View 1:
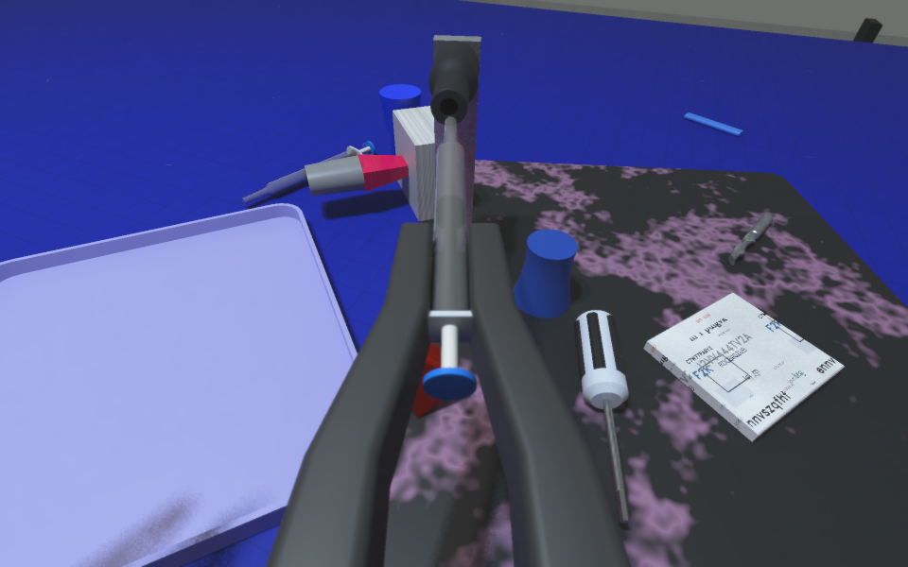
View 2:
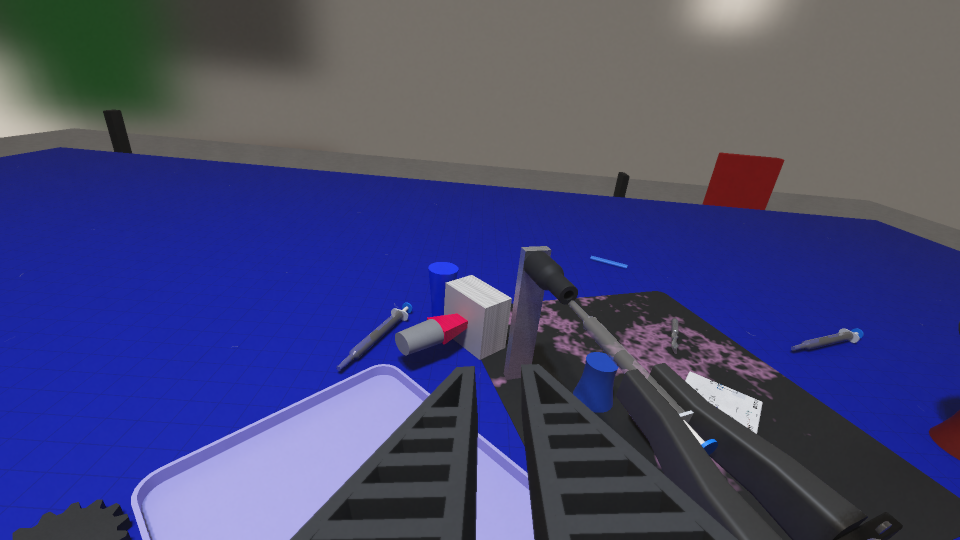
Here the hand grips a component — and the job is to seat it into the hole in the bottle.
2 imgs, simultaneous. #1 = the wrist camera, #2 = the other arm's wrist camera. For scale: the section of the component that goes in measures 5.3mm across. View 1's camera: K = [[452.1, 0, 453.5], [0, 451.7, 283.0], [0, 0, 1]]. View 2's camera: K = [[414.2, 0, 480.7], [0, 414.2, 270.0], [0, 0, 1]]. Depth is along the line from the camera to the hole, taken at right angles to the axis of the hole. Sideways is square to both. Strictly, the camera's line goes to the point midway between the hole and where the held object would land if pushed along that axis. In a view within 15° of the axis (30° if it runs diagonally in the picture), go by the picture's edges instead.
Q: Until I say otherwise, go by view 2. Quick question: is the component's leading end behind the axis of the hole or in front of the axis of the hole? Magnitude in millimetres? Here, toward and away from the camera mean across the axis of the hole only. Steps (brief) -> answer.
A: View 2: tip at [571, 303], hole at [568, 295]
View 1: tip at [450, 121], hole at [448, 107]
Let g be the gap along the axis, d the offset away from view 2's camera, and s the offset downward in view 2
s ≈ 2.3 mm
In view 2 it looks 4.7 mm out along the axis: 0.67 g + 0.74 d = 4.7
In view 1 it looks 1.6 mm across the axis (right is positive): 0.84 d - 0.54 s = 1.6
Solving: g = 3.3 mm, d = 3.4 mm
=> 3.4 mm behind
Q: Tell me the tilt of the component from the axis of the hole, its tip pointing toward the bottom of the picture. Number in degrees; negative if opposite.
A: -2
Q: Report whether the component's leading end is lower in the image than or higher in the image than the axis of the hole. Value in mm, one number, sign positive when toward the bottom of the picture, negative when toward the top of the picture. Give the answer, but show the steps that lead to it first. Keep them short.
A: Tip at [571, 303], hole at [568, 295]
Gap along the axis ≈ 3.3 mm
Pushed straight in, it lands at [569, 300]
Its miss has a component of 3.5 px toward the bottom of the picture
Scale that way ≈ 1.57 px/mm
Offset = 3.5 / 1.57 = 2.2 mm
=> 2.2
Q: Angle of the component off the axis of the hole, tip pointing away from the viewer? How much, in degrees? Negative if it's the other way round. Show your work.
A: If it were straight, the component would be seen about 43° from end-on
It's seen about 50° from end-on
Its tail end leans 50 - 43 = 7° away from the viewer, so its tip points toward the viewer
=> -7
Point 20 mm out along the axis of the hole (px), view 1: [444, 130]
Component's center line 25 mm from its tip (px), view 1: [450, 159]
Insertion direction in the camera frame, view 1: [0.06, -0.67, 0.74]
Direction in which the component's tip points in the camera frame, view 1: [0.00, -0.75, 0.66]
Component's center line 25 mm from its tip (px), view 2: [594, 327]
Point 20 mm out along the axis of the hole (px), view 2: [585, 311]
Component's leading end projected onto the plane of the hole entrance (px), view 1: [451, 118]
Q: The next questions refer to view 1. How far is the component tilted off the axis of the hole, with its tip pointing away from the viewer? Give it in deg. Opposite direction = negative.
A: -5
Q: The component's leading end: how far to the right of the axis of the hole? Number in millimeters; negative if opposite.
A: 1.6
